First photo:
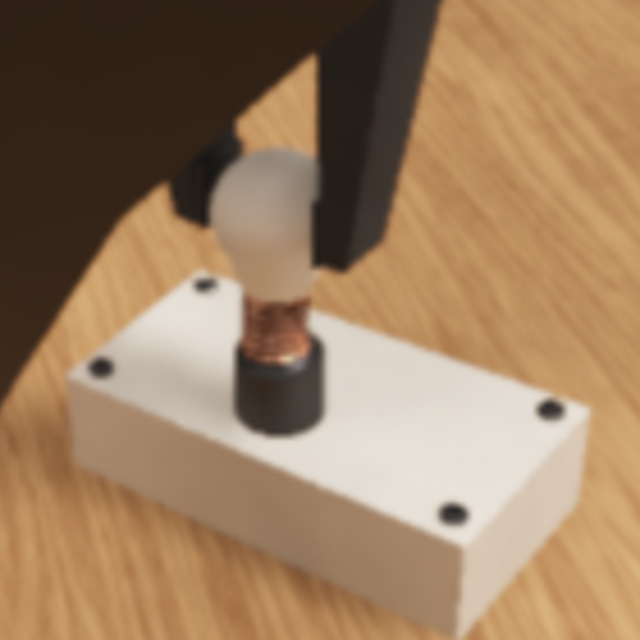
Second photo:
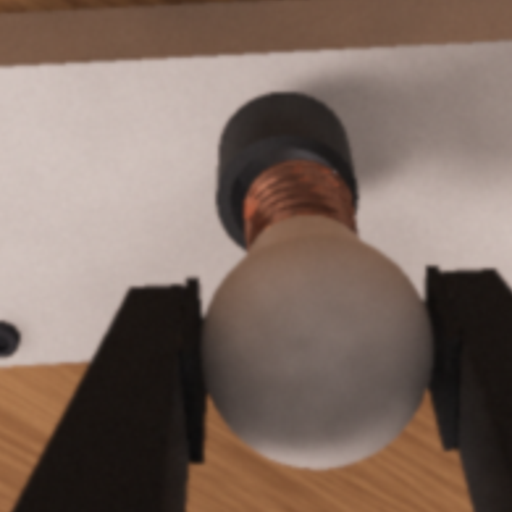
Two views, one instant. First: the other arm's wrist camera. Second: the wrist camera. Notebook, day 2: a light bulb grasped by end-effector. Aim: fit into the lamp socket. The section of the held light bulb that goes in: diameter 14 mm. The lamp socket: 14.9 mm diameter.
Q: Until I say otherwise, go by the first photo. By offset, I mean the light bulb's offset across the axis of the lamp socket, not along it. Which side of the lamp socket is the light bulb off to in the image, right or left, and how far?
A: Left, 1.0 mm
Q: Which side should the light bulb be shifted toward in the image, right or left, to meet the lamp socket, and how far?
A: Right, 1.0 mm
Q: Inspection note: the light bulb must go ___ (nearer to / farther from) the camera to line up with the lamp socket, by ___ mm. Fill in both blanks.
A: Nearer to, 0.8 mm
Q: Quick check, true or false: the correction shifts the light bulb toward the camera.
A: True
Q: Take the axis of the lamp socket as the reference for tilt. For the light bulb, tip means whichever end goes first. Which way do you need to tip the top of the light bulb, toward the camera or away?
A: toward
